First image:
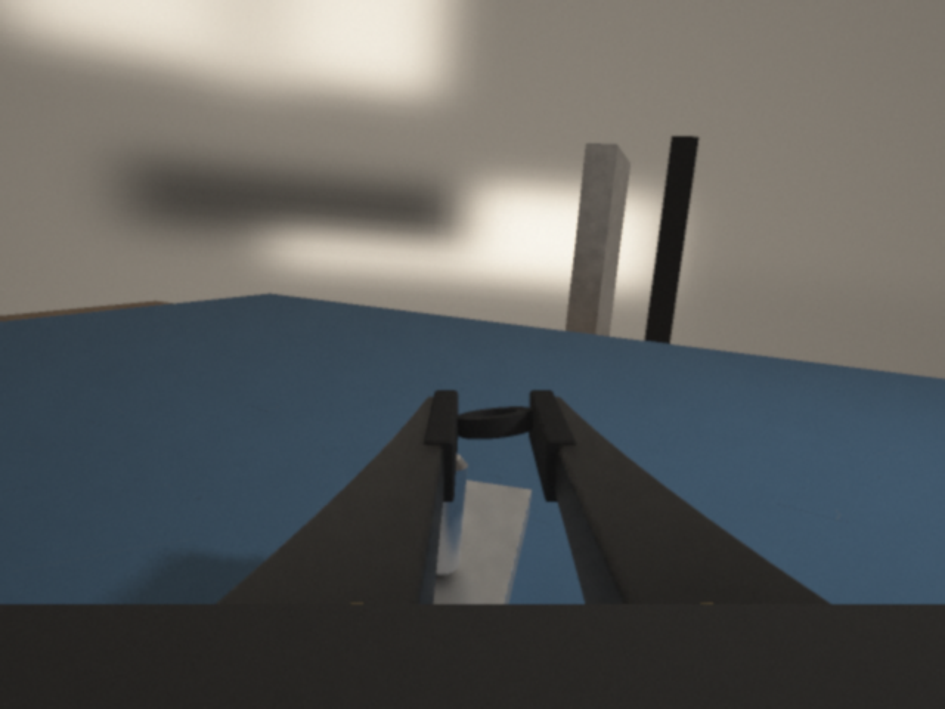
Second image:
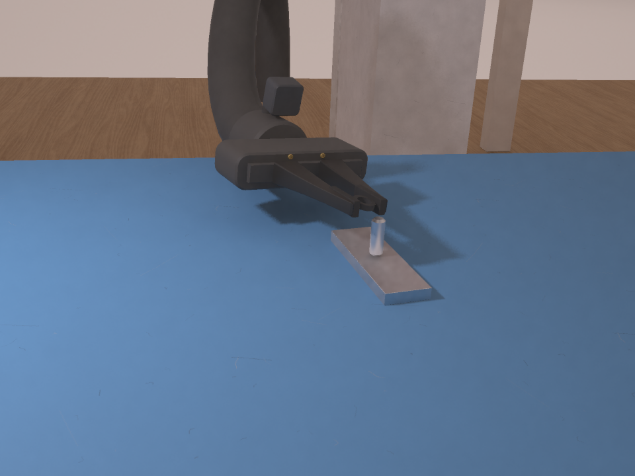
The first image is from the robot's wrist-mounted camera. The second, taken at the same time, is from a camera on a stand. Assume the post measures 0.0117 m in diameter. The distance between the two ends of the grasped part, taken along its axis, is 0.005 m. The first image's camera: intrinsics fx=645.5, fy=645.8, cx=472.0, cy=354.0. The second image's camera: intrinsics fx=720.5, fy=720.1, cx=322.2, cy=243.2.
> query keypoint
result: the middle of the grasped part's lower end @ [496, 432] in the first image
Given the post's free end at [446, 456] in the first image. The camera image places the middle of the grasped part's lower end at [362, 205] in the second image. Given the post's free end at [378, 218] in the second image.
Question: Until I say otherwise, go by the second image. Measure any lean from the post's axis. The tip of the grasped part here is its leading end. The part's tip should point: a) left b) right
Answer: b
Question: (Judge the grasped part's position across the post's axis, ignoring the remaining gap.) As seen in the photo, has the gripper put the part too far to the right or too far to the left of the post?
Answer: It has put it too far to the left.
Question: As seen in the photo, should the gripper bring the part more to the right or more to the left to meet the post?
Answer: It should bring it more to the right.
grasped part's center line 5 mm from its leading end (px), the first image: [493, 412]
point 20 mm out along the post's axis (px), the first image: [452, 384]
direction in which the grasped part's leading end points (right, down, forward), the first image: [0.11, 0.99, 0.04]
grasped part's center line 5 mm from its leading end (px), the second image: [364, 200]
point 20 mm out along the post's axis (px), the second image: [380, 195]
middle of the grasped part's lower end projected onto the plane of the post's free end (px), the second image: [361, 217]
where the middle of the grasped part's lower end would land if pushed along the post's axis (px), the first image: [492, 470]
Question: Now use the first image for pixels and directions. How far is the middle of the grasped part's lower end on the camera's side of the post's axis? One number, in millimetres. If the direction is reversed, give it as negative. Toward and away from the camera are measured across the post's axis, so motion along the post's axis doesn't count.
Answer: 7.2
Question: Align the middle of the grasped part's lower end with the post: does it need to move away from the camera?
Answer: yes
